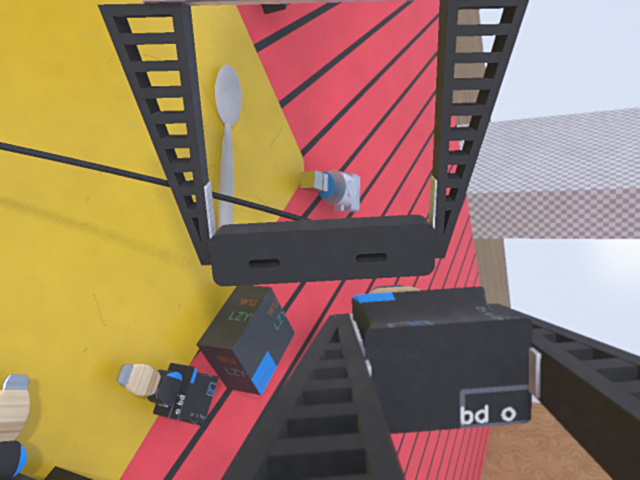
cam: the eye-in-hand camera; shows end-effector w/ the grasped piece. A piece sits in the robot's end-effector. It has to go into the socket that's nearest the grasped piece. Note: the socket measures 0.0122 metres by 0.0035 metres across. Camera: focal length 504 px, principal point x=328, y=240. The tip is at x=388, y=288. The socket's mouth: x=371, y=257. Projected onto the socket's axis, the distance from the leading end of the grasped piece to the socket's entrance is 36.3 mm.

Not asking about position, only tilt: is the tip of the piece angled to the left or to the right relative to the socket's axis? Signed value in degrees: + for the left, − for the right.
4
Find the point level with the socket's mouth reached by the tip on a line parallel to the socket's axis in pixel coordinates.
x=376, y=254
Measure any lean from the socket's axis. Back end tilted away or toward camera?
toward
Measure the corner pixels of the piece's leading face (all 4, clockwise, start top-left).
x=375, y=286, x=401, y=284, x=401, y=290, x=375, y=292
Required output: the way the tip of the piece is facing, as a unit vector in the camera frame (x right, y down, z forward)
[-0.05, -0.15, 0.99]
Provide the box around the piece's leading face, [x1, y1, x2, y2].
[375, 284, 401, 292]
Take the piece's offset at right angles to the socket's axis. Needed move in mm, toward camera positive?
-1 mm
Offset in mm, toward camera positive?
1 mm
